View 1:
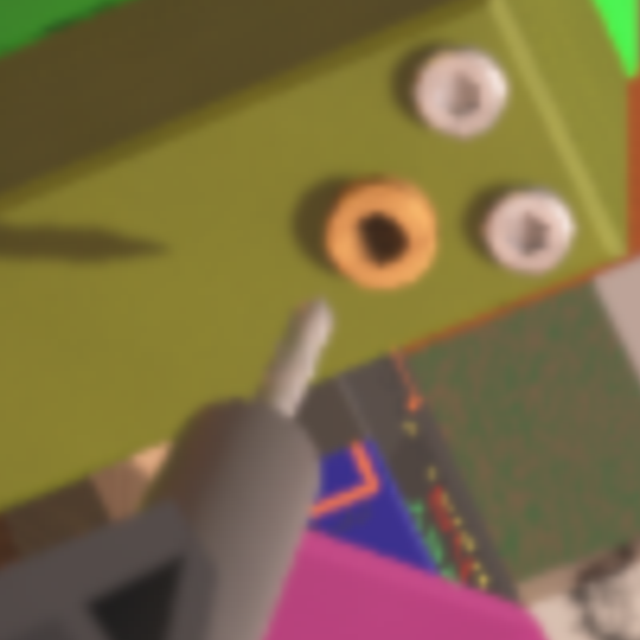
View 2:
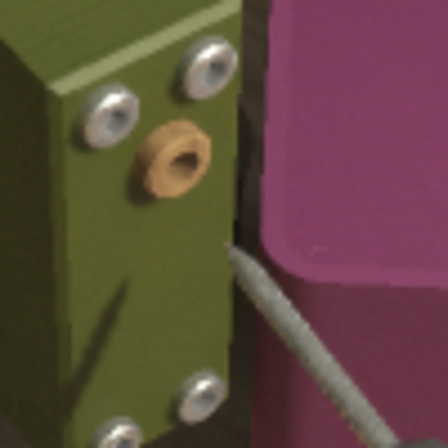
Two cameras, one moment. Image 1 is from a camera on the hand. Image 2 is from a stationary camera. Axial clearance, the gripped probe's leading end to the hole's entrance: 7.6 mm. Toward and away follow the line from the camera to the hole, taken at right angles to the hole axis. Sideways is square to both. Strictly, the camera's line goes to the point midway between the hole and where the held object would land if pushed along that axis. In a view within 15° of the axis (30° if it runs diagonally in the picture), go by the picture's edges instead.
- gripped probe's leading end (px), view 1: [319, 300]
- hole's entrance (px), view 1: [379, 239]
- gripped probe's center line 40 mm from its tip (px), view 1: [224, 513]
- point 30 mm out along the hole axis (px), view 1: [342, 418]
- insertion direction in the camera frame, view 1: [-0.06, -0.55, 0.84]
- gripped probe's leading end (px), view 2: [225, 243]
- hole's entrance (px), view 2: [181, 169]
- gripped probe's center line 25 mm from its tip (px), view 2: [361, 416]
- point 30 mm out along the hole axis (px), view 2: [369, 361]
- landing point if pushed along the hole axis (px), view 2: [180, 197]
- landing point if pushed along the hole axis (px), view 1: [329, 259]
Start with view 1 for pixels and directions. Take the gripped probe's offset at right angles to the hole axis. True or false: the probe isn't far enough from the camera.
False
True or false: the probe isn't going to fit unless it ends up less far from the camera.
True
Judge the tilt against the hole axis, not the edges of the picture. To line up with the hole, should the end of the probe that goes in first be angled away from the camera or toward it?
toward
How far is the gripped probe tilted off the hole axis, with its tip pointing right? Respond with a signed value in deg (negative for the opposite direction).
+3
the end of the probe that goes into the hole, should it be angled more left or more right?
left
